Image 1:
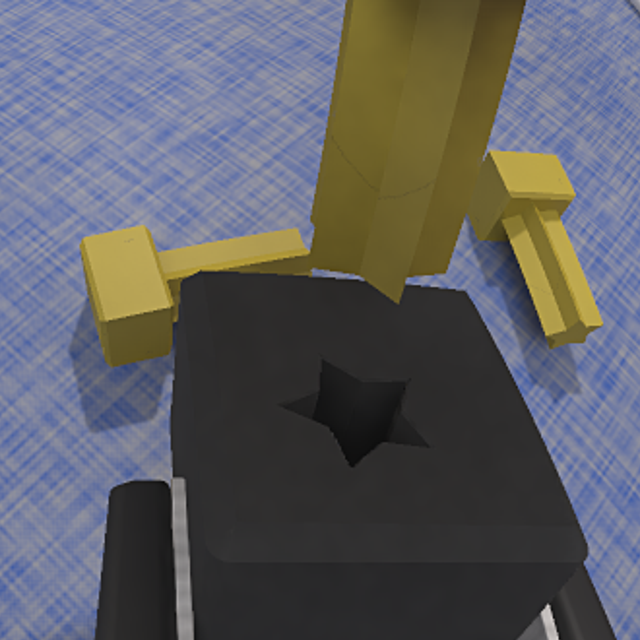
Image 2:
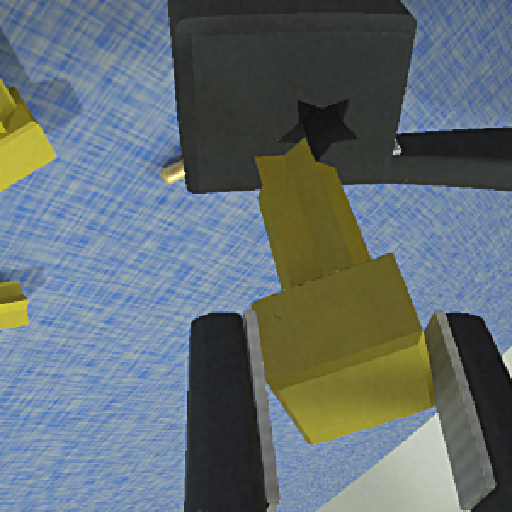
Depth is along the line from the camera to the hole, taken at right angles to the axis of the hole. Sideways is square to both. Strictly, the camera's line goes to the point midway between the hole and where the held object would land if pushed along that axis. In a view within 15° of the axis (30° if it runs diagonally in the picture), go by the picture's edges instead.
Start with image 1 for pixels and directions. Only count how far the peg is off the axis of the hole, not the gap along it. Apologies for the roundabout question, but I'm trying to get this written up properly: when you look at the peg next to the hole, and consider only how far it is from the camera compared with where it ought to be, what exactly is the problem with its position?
It's too far from the camera

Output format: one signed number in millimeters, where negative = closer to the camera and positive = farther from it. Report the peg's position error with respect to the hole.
7.7

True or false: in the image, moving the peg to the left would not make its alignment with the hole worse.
False

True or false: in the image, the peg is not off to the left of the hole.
False

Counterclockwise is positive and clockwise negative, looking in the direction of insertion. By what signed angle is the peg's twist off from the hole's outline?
+22.5°

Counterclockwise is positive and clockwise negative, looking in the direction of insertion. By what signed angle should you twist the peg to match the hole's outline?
-22.5°

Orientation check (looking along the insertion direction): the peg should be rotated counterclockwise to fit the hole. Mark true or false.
False
